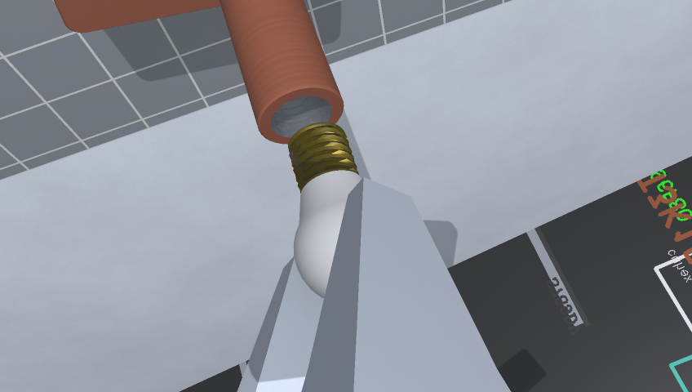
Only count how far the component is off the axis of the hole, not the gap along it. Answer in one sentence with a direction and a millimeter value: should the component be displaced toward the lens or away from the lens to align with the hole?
It should be displaced 1.0 mm toward the lens.

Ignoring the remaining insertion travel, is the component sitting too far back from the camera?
Yes.

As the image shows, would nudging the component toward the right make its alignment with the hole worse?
Yes

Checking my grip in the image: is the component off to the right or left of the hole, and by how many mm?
Right, 1.2 mm

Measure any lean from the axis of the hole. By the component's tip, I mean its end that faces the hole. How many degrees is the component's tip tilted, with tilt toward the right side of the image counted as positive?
2°

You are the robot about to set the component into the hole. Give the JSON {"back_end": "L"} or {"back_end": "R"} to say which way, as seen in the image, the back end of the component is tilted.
{"back_end": "L"}

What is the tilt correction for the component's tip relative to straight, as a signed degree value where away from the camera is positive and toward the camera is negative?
-2°

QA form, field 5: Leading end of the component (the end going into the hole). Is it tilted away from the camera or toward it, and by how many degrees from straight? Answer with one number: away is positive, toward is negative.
2°

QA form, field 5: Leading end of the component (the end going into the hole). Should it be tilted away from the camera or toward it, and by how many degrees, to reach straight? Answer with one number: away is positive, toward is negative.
-2°
